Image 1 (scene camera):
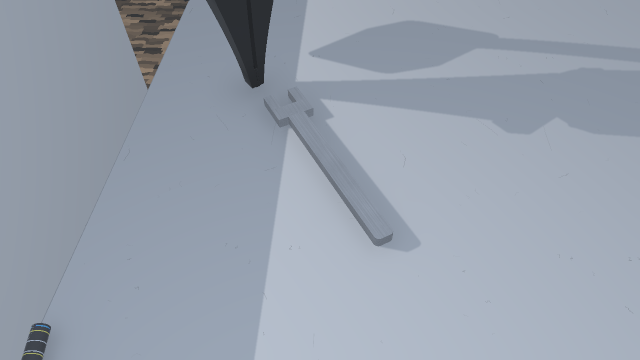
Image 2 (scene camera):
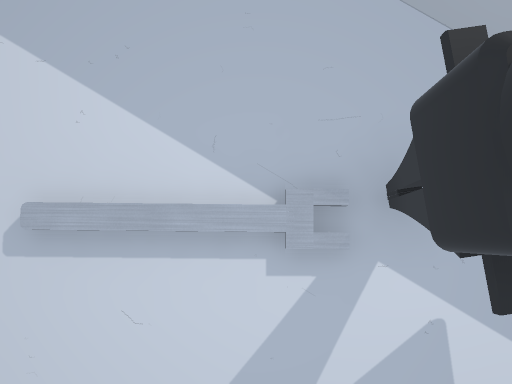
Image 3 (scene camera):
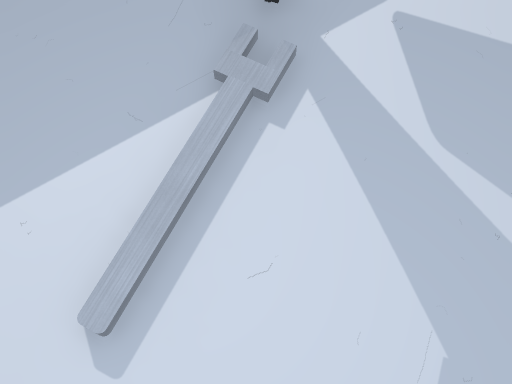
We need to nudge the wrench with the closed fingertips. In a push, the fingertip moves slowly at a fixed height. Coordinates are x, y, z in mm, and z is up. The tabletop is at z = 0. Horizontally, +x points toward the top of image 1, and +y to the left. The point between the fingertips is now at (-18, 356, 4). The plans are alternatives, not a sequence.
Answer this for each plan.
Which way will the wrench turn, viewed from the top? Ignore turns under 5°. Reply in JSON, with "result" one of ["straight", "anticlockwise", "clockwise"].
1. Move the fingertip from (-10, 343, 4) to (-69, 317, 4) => {"result": "straight"}
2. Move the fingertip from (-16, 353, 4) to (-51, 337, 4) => {"result": "straight"}
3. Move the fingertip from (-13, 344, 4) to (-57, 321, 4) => {"result": "straight"}
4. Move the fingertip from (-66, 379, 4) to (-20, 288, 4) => {"result": "clockwise"}
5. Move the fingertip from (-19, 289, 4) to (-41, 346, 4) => {"result": "anticlockwise"}
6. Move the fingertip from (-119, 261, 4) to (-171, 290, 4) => {"result": "clockwise"}
